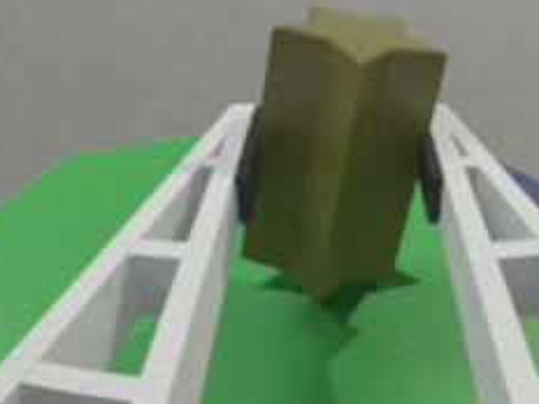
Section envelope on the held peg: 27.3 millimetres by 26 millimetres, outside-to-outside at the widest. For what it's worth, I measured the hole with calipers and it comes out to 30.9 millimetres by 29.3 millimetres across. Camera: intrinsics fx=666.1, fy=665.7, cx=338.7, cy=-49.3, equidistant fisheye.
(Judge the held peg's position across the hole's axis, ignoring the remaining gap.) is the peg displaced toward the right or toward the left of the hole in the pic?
toward the left
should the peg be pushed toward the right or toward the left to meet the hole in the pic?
toward the right
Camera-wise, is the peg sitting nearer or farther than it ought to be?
nearer
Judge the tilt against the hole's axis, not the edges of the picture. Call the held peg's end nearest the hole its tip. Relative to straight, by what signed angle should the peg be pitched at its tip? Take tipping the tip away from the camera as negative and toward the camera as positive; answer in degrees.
-2.4°
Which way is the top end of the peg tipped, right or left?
It's tipped right.
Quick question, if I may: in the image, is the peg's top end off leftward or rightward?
It is off 9.6° rightward.
